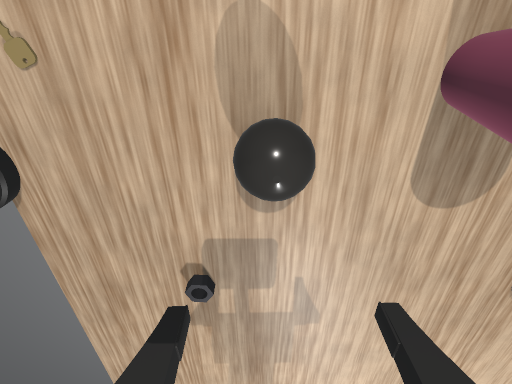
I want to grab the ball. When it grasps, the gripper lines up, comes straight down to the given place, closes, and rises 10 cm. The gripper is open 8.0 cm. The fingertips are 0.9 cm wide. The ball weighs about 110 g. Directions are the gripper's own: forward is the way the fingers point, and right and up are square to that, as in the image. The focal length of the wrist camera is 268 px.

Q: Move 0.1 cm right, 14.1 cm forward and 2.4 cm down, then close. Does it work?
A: No

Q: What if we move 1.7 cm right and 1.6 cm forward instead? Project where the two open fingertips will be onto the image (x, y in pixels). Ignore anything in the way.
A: (231, 281) and (397, 278)

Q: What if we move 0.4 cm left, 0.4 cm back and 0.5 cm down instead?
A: (179, 328) and (367, 325)

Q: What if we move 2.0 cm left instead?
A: (142, 312) and (328, 309)

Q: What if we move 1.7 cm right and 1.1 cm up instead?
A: (226, 293) and (423, 290)
